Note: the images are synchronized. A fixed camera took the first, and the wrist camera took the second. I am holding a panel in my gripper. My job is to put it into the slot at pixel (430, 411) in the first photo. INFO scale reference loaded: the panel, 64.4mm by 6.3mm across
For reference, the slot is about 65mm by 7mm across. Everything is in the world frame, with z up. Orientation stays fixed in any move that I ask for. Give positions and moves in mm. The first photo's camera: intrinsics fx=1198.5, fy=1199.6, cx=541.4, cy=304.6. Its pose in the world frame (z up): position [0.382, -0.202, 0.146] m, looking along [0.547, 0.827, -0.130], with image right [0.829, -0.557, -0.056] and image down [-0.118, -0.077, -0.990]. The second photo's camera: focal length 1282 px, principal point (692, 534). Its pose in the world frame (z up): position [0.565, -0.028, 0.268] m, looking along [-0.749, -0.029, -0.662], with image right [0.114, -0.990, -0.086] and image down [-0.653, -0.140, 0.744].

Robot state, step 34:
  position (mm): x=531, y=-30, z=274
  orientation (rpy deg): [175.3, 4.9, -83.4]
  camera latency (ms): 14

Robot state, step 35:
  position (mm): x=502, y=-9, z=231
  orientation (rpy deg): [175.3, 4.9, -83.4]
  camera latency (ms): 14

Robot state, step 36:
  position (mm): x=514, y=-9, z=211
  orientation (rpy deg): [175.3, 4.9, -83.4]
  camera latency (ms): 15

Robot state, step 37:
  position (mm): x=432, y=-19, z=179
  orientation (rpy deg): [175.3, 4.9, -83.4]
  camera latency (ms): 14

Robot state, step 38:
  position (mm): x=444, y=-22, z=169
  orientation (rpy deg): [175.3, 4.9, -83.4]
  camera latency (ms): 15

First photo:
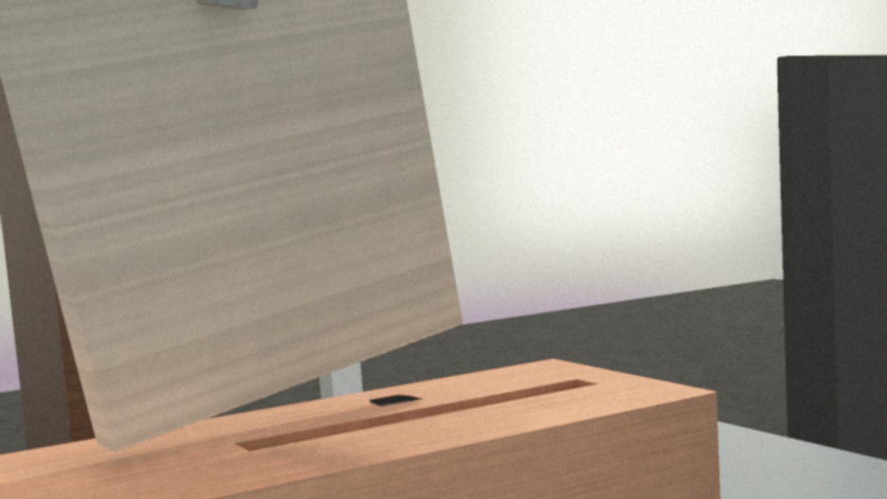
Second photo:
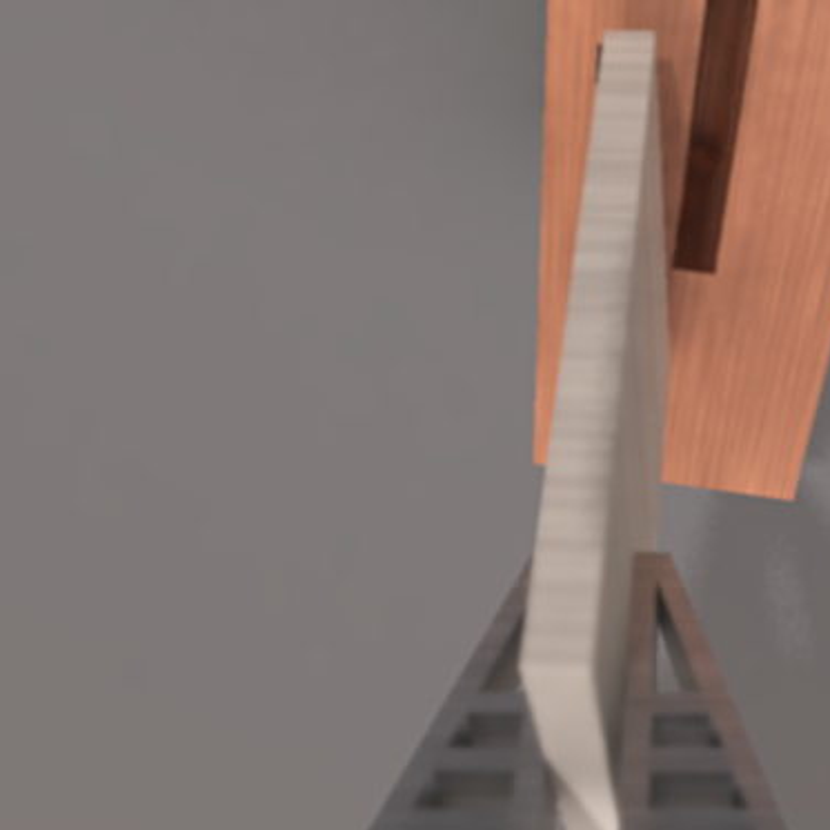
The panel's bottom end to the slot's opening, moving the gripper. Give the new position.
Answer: x=463, y=-30, z=162
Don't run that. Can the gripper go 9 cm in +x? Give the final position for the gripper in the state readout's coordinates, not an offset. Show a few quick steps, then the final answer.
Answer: Now at x=444, y=-22, z=169
Move by x=90, y=0, z=0
x: 444 + 90 = 534
y: -22 + 0 = -22
z: 169 + 0 = 169
=> x=534, y=-22, z=169
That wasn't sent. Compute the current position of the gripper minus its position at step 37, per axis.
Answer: x=12, y=-3, z=-10
